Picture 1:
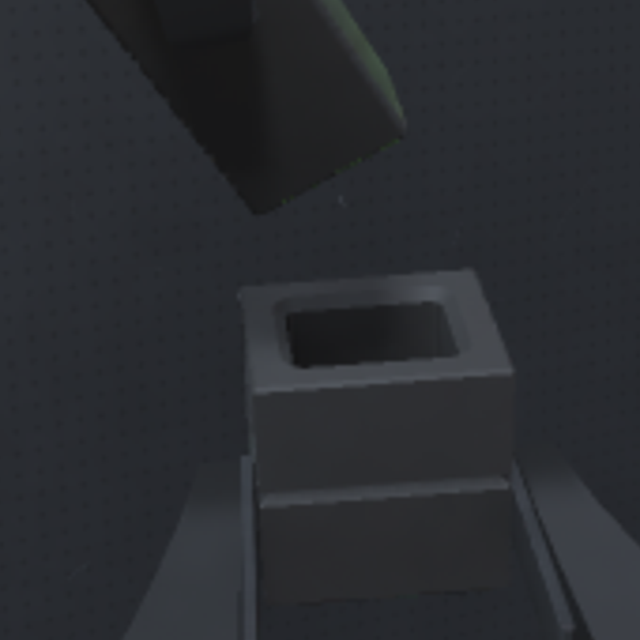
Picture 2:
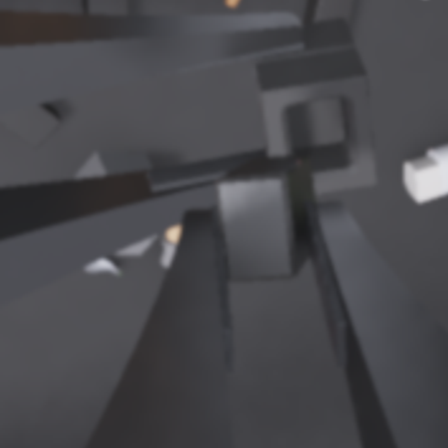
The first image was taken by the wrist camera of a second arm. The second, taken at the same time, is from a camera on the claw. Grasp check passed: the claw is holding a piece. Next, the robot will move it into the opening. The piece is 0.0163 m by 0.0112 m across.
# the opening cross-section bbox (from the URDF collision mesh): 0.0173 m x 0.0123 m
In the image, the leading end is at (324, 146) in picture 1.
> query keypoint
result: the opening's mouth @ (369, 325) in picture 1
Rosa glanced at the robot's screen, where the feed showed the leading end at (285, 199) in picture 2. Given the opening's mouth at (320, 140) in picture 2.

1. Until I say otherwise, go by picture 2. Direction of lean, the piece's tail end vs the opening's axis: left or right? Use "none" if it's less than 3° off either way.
Left

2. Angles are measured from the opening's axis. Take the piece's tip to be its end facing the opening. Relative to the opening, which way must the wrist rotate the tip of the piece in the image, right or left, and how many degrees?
Left, 8 degrees

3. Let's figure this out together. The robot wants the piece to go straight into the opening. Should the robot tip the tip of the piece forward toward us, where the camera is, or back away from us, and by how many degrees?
Forward toward us, 30 degrees.

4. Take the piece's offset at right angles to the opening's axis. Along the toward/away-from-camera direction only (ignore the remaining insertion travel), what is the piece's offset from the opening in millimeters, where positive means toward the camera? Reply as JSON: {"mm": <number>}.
{"mm": 5.9}

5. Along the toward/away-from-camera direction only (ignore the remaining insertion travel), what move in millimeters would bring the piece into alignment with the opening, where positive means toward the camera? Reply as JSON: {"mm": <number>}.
{"mm": -5.9}

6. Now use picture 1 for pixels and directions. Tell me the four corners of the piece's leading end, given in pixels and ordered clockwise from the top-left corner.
(252, 155), (383, 81), (403, 138), (265, 214)

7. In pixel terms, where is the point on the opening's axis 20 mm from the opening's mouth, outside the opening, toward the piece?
(366, 154)

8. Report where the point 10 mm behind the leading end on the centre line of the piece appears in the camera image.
(271, 72)

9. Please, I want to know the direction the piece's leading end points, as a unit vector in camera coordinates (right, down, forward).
[0.53, 0.64, 0.56]

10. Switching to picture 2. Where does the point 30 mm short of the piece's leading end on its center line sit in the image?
(259, 224)

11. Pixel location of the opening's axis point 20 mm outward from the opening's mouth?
(336, 196)

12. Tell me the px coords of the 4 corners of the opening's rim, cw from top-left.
(286, 109), (346, 99), (354, 170), (295, 179)

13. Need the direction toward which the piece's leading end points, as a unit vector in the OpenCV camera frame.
[0.27, -0.01, 0.96]

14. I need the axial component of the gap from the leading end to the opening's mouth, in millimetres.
25.8 mm

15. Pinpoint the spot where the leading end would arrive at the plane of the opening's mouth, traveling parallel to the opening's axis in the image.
(270, 126)

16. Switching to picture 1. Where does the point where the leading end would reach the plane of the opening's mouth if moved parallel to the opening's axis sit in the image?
(332, 379)
